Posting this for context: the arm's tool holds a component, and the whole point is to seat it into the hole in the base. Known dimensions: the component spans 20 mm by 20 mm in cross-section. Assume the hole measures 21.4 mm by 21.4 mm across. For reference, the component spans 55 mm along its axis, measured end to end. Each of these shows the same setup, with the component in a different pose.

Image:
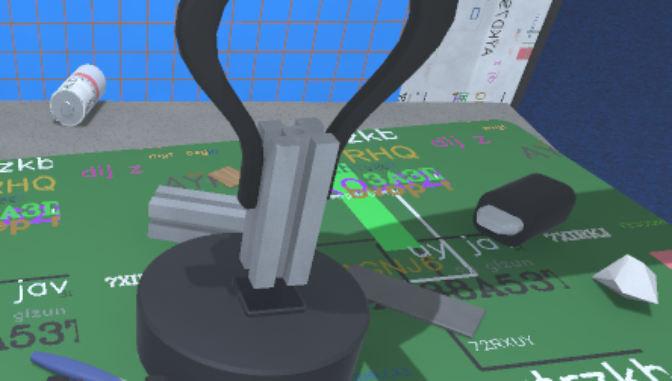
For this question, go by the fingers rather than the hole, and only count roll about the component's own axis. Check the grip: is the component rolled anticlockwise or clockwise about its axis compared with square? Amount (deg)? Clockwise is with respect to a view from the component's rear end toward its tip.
0 degrees
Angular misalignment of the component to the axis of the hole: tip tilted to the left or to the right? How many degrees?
0 degrees
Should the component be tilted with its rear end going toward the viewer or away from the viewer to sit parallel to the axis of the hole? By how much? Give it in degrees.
0 degrees
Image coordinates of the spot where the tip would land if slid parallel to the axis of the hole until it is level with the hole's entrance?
[268, 291]

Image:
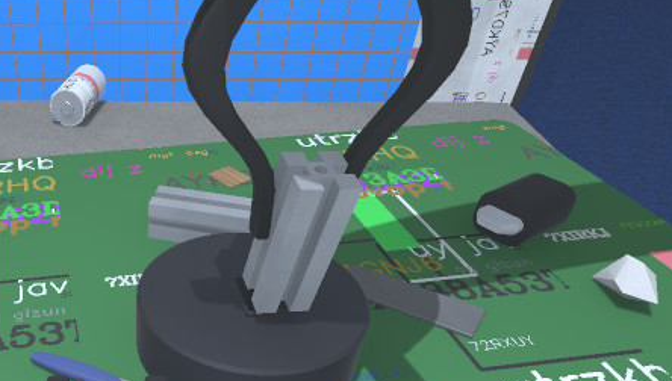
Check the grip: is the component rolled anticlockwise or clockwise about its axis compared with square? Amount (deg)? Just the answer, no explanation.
0 degrees
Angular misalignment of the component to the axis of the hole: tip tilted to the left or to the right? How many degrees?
left, 7 degrees
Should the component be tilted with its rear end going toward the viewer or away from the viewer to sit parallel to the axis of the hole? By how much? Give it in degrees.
away, 6 degrees
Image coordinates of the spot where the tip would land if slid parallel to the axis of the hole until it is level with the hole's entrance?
[273, 301]

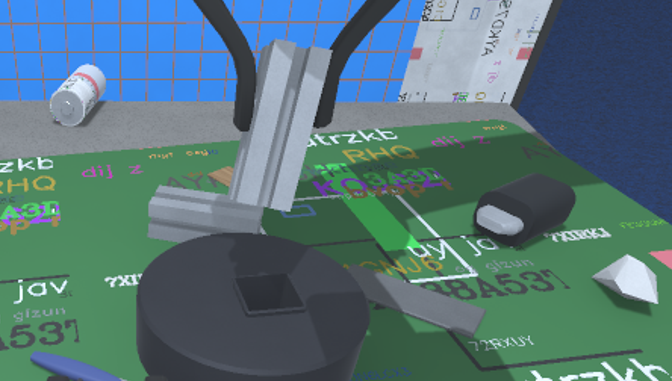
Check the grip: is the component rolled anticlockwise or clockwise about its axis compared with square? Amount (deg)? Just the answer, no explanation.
clockwise, 2 degrees
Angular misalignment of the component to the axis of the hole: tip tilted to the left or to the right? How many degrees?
left, 5 degrees
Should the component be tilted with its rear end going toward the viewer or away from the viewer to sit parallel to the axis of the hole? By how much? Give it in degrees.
toward, 27 degrees
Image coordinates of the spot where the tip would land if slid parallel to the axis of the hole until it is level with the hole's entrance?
[247, 269]

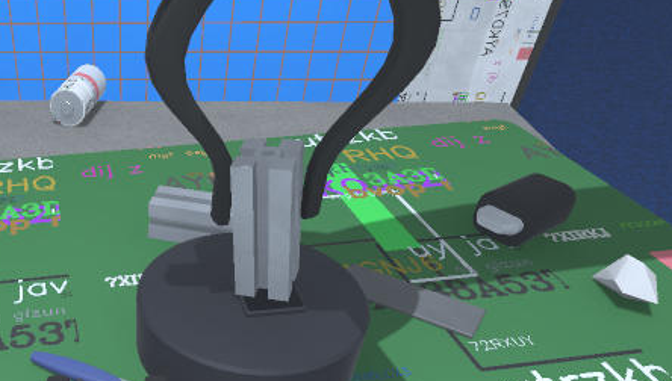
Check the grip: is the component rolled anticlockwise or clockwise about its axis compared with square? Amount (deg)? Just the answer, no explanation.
clockwise, 30 degrees
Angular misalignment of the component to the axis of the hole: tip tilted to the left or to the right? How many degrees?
right, 8 degrees
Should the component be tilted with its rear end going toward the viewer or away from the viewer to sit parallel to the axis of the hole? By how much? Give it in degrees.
away, 4 degrees
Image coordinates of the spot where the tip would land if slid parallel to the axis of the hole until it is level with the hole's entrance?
[266, 286]

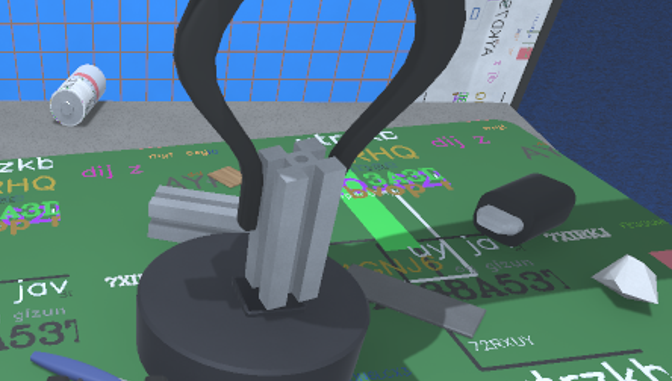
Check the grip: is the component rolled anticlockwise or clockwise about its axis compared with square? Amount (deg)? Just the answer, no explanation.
anticlockwise, 9 degrees
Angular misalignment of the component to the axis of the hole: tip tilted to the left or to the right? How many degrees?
right, 1 degree
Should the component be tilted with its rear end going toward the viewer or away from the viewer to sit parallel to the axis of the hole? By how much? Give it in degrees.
away, 6 degrees
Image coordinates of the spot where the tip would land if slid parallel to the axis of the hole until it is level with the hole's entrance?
[277, 298]

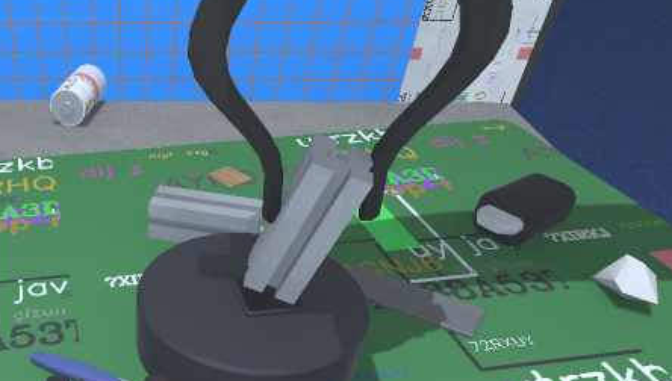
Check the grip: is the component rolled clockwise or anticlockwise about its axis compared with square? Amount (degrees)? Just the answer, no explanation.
clockwise, 10 degrees
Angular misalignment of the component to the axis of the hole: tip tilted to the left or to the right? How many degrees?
left, 16 degrees
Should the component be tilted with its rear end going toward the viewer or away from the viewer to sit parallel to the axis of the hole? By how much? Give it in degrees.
away, 3 degrees
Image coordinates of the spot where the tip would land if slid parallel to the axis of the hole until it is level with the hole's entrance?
[268, 291]

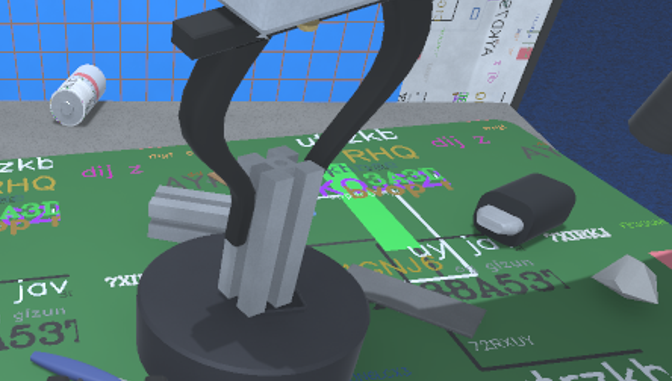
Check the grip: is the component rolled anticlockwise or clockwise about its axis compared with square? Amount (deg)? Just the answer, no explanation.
0 degrees
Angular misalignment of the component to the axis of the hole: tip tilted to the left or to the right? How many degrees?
left, 2 degrees
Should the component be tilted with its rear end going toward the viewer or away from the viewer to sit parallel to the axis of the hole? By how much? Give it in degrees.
toward, 1 degree
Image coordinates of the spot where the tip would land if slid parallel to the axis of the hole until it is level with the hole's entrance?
[253, 296]

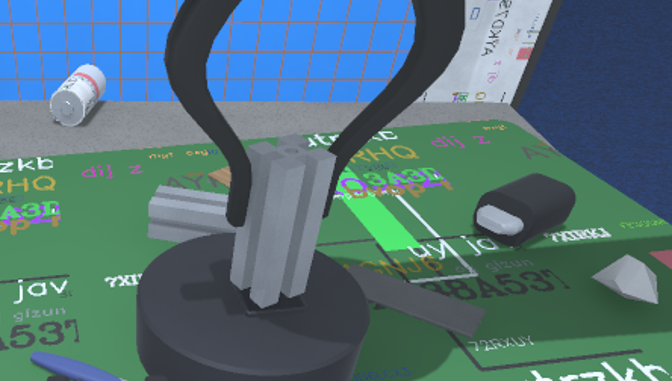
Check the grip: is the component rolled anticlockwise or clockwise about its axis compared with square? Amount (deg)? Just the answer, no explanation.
anticlockwise, 21 degrees
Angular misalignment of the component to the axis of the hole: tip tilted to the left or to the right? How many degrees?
0 degrees
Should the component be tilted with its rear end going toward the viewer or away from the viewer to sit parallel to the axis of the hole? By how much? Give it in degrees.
0 degrees
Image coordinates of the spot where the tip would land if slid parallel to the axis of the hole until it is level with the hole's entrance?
[264, 295]
